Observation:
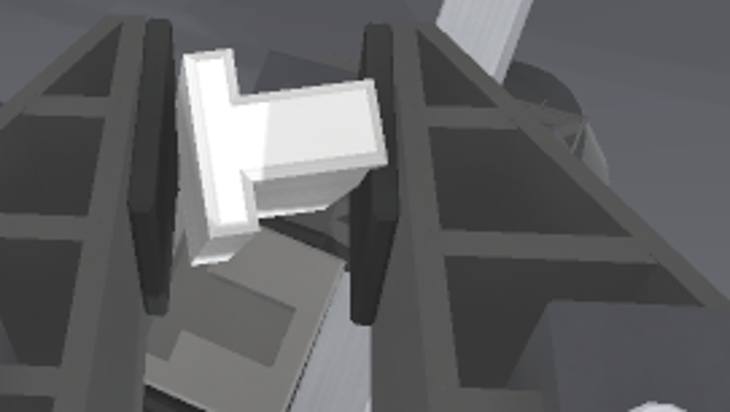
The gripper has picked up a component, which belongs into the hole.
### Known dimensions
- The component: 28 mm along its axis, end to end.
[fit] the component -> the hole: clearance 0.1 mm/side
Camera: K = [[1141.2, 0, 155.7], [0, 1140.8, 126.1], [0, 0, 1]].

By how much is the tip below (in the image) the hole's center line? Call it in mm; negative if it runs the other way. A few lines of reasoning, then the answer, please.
Tip at (249, 187), hole at (221, 311)
Gap along the axis ≈ 8.0 mm
Pushed straight in, it lands at (249, 200)
Its miss has a component of 110.1 px toward the top of the picture
Scale that way ≈ 10.28 px/mm
Offset = 110.1 / 10.28 = 10.7 mm
Answer: -10.7
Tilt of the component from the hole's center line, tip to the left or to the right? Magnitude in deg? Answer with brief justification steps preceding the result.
Tip at (249, 187)
20 mm back along its center line: (275, 151)
If it were straight, that would be at (247, 144)
The difference has a component of 28.0 px to the right
At about 13.51 px/mm, that's 28.0 / 13.51 = 2.1 mm
Its back end leans asin(2.1 / 20) = 6° that way, so its tip points to the left
Answer: left, 6°
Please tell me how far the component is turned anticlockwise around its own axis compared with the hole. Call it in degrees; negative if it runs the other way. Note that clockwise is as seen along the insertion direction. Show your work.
Across its tip, its midline runs from (189, 195) to (308, 179)
Matched to the hole, that would run from (193, 163) to (305, 212)
So it's rolled about 31° anticlockwise
Answer: 31
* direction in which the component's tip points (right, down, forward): [-0.02, 0.19, 0.98]
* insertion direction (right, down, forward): [0.09, 0.21, 0.97]
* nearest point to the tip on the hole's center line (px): (218, 306)
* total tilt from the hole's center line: 6°
